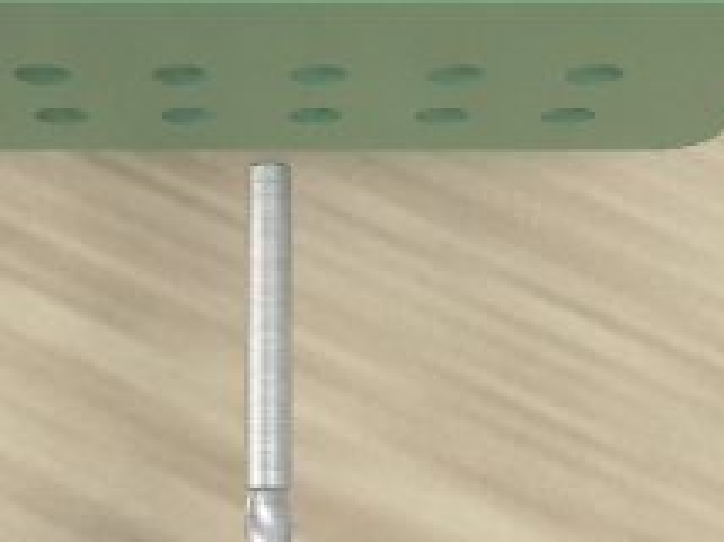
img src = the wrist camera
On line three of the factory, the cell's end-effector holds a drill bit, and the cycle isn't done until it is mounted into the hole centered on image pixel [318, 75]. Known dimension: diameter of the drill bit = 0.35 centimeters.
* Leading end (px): (268, 166)
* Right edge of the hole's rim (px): (348, 75)
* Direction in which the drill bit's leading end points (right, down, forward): [0.00, -0.97, 0.25]
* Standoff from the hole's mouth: 7.2 mm
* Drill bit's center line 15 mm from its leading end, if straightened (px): (268, 363)
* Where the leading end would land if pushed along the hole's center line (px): (268, 75)
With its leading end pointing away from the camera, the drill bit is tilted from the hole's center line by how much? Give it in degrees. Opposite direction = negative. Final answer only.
0
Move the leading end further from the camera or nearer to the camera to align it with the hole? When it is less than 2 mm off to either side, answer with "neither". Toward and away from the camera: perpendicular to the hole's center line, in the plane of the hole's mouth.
neither
